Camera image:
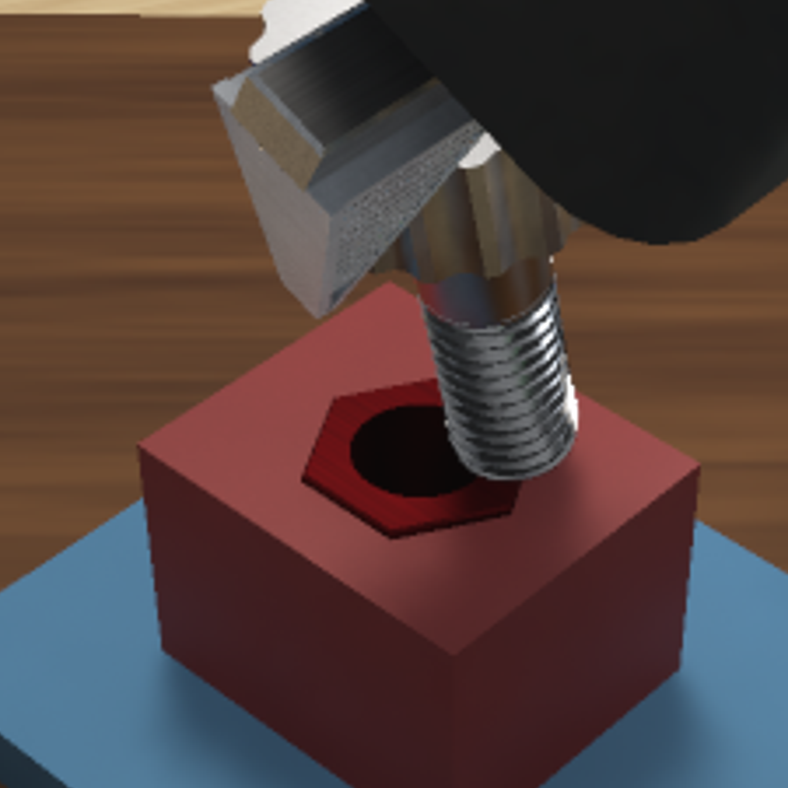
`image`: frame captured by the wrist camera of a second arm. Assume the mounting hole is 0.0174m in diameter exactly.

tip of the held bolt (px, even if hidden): (515, 434)
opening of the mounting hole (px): (420, 450)
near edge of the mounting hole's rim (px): (418, 497)
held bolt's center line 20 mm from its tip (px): (494, 327)
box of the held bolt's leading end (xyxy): [456, 388, 574, 482]
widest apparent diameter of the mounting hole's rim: 141 px
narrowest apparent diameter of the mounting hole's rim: 93 px
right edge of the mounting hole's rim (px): (490, 450)
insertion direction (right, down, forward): [-0.02, 0.69, 0.72]
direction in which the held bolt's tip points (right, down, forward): [0.12, 0.54, 0.83]
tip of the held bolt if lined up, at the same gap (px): (420, 432)
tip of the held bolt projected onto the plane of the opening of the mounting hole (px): (514, 452)

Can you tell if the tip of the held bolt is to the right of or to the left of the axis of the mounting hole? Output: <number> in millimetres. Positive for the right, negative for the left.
11.6

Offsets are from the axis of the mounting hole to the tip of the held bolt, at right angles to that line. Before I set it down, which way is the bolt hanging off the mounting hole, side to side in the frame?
Right

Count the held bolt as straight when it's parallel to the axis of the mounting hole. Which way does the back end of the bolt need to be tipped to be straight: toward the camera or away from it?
The back end needs to be tipped away from the camera.

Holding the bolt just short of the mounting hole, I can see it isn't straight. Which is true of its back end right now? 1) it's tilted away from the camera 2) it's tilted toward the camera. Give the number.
2

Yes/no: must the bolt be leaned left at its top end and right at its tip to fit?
no

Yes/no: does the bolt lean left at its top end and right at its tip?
yes
